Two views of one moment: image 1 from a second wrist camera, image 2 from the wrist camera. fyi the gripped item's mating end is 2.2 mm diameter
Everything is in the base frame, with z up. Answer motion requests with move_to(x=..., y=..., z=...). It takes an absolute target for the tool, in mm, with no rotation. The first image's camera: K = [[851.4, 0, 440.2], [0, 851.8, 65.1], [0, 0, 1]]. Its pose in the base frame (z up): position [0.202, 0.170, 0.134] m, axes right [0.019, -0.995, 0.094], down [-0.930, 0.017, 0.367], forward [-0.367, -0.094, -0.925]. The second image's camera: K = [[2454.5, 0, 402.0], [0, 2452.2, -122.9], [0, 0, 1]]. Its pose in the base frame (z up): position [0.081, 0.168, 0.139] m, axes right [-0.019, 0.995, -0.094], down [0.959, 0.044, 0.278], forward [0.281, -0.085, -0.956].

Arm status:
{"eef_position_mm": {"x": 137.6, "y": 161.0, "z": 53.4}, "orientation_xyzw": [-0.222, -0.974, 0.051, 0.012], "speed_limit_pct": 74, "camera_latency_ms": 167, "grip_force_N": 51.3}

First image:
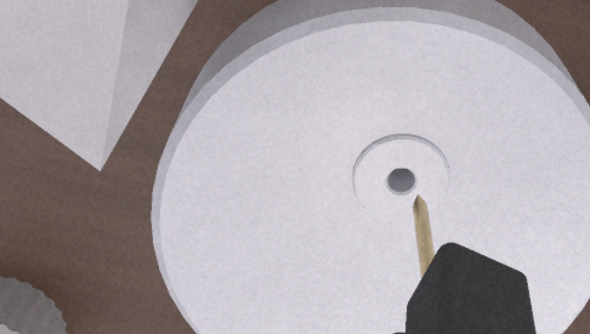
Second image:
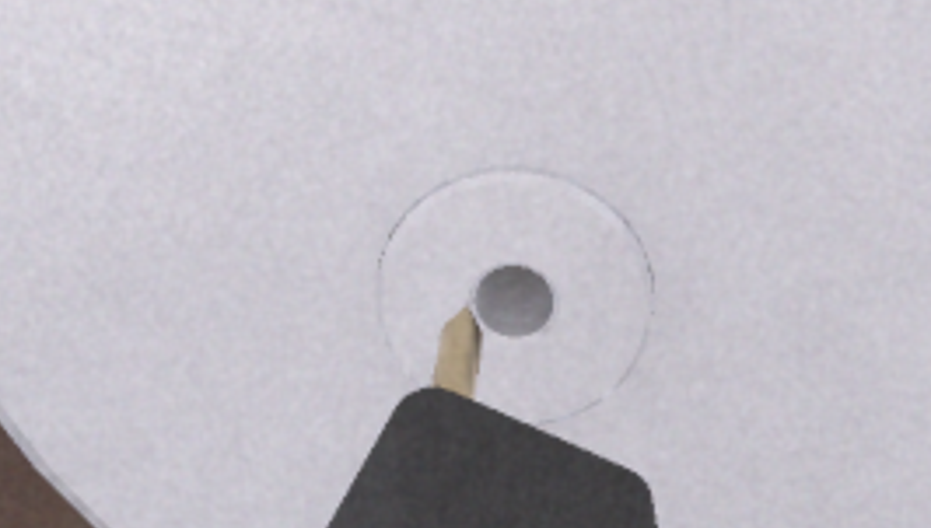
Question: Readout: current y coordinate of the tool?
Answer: 161.0 mm
